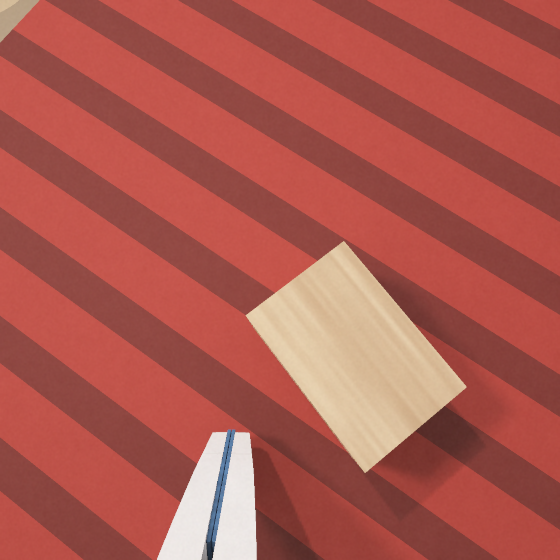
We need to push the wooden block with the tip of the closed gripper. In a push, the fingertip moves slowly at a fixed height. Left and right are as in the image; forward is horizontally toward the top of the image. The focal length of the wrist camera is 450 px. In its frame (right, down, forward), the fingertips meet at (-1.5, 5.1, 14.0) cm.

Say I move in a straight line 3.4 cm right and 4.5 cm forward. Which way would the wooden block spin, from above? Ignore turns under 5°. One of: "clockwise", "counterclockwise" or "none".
clockwise

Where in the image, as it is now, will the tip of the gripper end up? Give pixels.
(338, 302)

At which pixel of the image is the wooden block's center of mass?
(347, 353)
